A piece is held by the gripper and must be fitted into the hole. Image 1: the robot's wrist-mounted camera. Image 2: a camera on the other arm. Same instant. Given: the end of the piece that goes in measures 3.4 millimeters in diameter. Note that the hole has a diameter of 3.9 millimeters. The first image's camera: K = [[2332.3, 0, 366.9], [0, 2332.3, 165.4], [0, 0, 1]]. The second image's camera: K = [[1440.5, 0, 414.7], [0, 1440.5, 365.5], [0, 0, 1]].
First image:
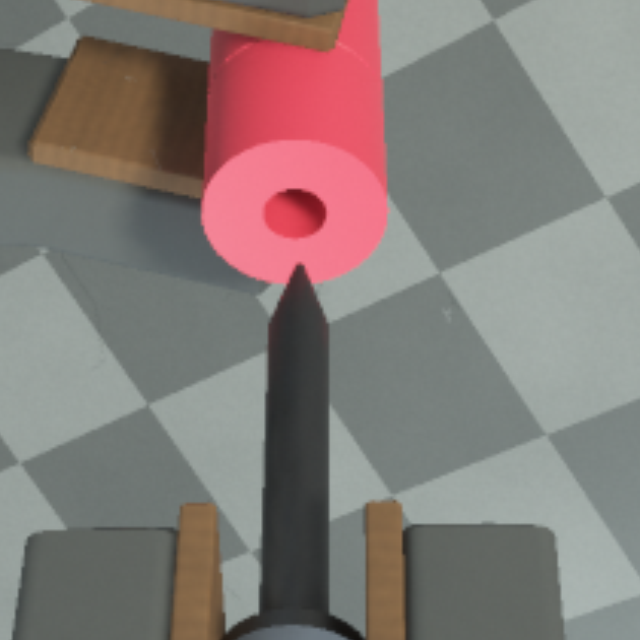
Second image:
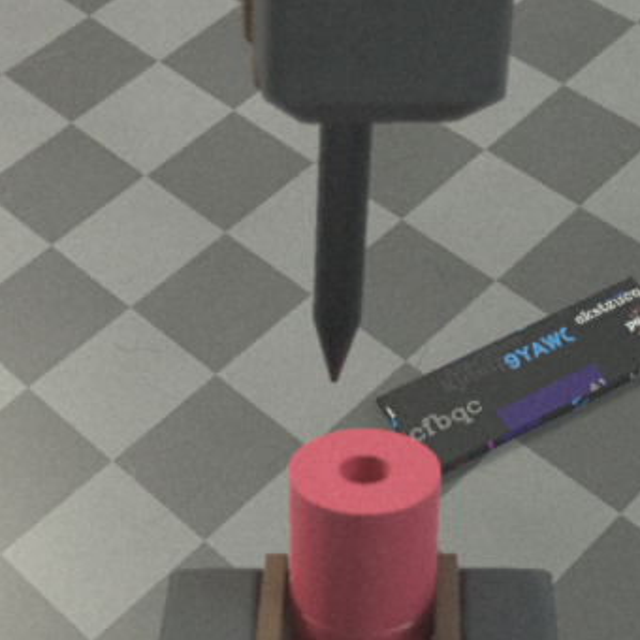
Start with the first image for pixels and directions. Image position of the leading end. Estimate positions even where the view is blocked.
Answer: (299, 266)

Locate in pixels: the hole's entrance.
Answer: (294, 213)

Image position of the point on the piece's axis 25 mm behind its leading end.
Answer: (293, 610)

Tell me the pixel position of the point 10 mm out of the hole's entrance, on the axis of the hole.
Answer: (294, 324)

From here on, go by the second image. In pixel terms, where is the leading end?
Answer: (334, 380)

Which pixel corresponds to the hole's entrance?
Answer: (364, 469)

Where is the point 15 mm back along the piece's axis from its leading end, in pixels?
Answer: (343, 185)

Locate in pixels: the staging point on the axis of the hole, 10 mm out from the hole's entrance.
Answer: (366, 351)

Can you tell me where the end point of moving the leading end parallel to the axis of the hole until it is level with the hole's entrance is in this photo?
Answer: (333, 469)

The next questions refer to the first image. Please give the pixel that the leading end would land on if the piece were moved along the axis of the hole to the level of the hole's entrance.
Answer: (299, 184)

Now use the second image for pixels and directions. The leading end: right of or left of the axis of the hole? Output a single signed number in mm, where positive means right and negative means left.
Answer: -2.3

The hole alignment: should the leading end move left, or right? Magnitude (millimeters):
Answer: Right, 2.3 mm

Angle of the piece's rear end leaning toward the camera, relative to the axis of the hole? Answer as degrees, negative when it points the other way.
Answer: 0

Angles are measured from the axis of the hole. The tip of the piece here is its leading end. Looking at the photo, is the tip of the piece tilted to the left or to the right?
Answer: To the left.

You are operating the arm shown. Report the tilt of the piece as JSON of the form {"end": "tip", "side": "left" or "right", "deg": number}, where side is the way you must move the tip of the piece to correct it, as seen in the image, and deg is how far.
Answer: {"end": "tip", "side": "right", "deg": 2}
